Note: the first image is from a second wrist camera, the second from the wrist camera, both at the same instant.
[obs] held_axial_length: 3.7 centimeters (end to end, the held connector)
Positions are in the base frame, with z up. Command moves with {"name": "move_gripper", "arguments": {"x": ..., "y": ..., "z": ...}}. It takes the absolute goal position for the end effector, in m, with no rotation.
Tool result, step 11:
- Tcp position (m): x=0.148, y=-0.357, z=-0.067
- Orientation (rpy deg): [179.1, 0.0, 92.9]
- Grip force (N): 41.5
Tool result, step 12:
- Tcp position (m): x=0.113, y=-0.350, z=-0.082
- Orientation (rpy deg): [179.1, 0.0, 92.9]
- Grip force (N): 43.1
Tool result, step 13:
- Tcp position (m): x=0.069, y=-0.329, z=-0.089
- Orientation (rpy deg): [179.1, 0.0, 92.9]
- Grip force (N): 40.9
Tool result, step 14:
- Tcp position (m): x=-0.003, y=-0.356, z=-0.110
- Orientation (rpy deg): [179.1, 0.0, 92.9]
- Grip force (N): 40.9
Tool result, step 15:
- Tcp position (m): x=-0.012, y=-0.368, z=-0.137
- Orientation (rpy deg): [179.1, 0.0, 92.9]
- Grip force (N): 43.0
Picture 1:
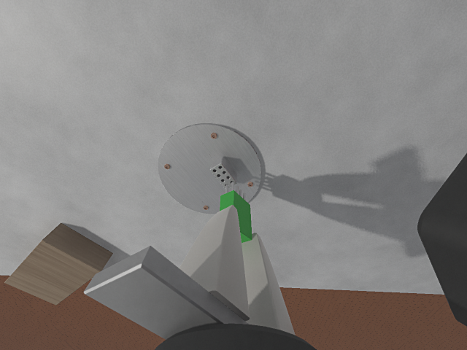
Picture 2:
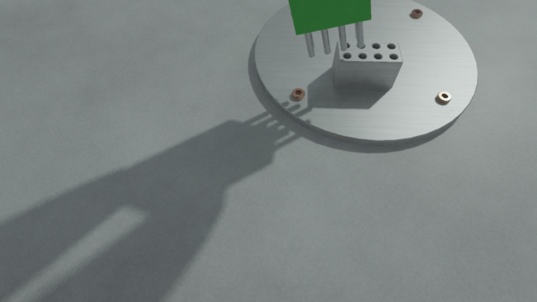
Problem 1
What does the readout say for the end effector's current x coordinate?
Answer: -0.012

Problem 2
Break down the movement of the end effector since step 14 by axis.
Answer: x=-0.009, y=-0.012, z=-0.027

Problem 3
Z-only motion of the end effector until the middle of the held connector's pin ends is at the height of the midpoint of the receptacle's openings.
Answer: {"name": "move_gripper", "arguments": {"x": -0.012, "y": -0.368, "z": -0.141}}
